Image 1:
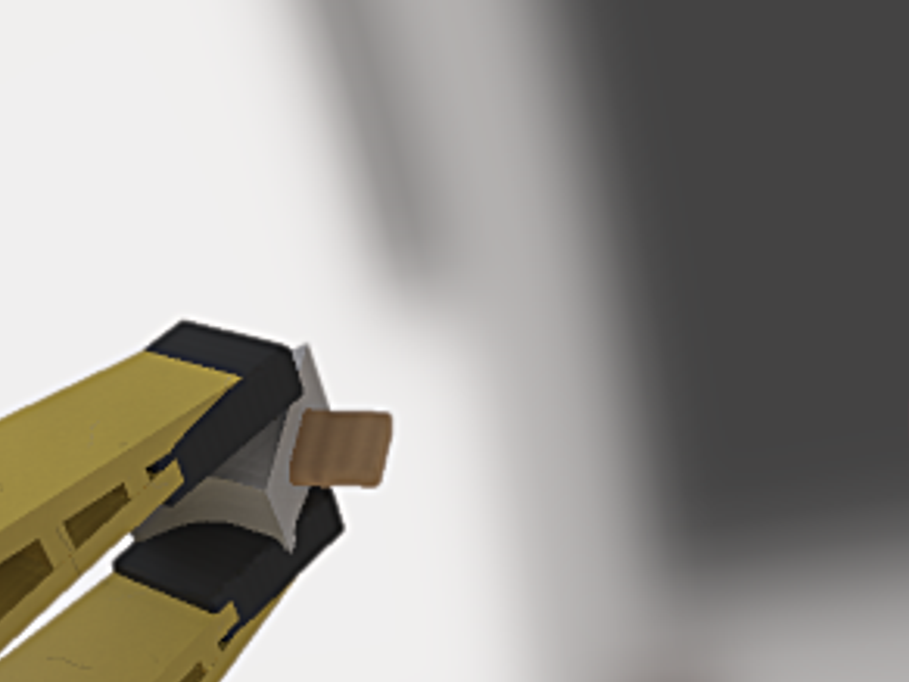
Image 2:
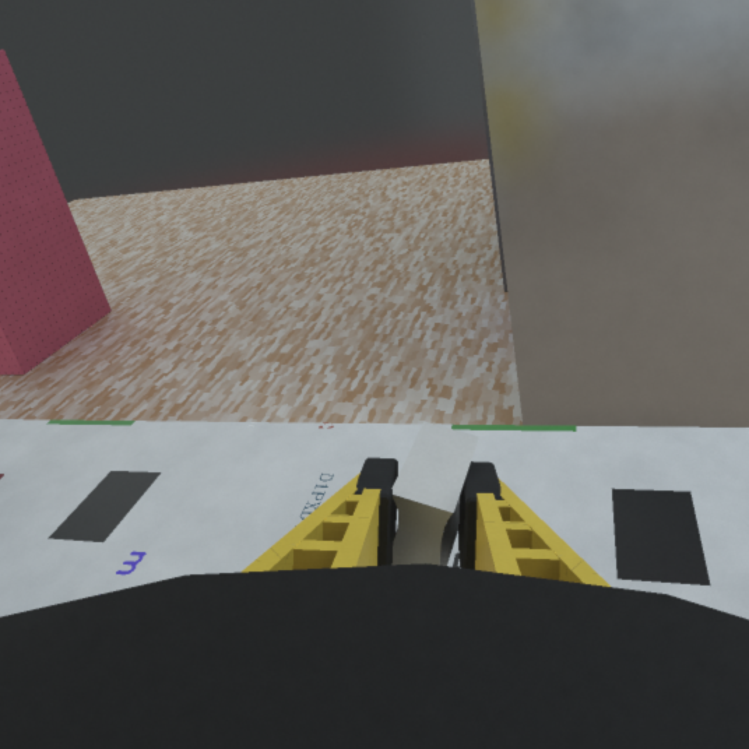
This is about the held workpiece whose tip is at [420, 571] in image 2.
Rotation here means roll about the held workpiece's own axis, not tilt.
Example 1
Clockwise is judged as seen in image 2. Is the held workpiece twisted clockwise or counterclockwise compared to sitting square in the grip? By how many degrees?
15° clockwise

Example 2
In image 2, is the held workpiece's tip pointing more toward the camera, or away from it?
Away
